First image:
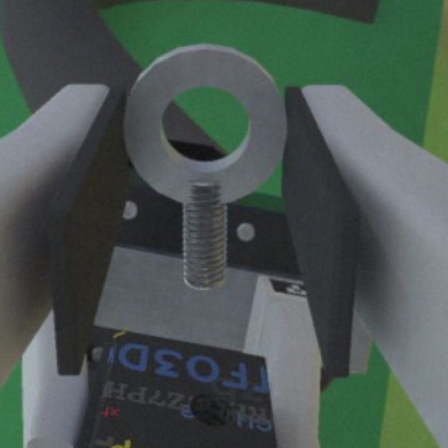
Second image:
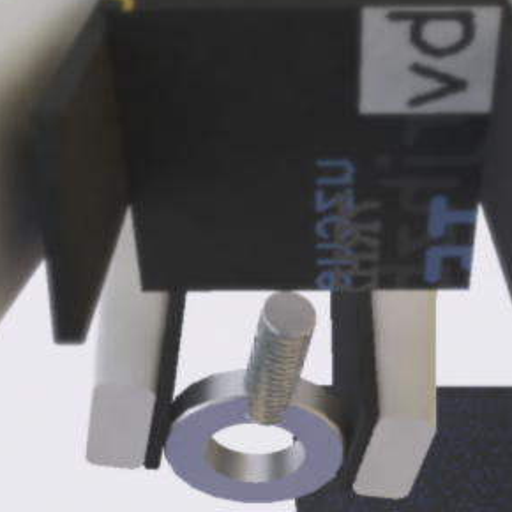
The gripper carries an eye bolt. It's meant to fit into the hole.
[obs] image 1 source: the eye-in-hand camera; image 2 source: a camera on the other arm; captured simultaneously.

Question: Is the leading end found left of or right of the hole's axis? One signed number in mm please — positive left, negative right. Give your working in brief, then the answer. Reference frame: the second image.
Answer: Leading end at [289, 312], hole at [342, 161]
Gap along the axis ≈ 20.5 mm
Pushed straight in, it lands at [286, 162]
Its miss has a component of 56.3 px left
Scale that way ≈ 10.73 px/mm
Offset = 56.3 / 10.73 = 5.2 mm
Answer: 5.2
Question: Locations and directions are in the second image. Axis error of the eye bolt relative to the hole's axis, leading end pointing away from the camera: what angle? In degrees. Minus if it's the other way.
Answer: -1
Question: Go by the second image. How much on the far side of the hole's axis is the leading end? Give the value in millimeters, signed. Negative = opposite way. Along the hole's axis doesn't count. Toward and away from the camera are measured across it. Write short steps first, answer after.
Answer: Leading end at [289, 312], hole at [342, 161]
Gap along the axis ≈ 20.5 mm
Pushed straight in, it lands at [286, 162]
Its miss has a component of 1.1 px towards the camera
Scale that way ≈ 7.23 px/mm
Offset = 1.1 / 7.23 = 0.2 mm
Answer: -0.2
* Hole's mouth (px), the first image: [212, 409]
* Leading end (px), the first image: [204, 279]
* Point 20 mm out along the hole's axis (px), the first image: [241, 290]
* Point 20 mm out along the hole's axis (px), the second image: [340, 307]
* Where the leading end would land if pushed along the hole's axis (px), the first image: [177, 402]
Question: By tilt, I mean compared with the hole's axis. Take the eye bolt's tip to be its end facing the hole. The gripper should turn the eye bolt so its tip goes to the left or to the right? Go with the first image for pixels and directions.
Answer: So the tip goes to the left.
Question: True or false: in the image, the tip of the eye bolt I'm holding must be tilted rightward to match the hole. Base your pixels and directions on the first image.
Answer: False
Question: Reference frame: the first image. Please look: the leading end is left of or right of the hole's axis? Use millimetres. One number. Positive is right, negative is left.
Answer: -5.2
